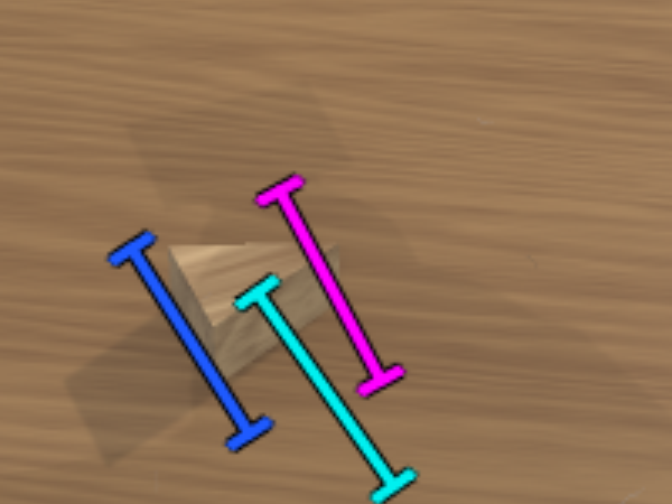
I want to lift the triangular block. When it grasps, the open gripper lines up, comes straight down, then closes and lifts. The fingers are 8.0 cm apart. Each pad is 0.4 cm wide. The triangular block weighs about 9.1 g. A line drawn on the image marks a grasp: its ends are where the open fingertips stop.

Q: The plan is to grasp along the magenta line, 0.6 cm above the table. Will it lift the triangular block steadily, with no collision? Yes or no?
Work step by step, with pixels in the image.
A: Open fingertips: (279, 190) and (381, 380)
Way in: clear.
The fingers overlap it by 1.5 cm from their tips.
Width at the pads: 0.3 cm
Once gripped, the pads press on it about 20° from head-on.
Weight: about 9.1 g
Center of mass: (241, 300), 2.5 cm horizontally from the middle of where it's gripped
The pads can hold that.
Answer: Yes
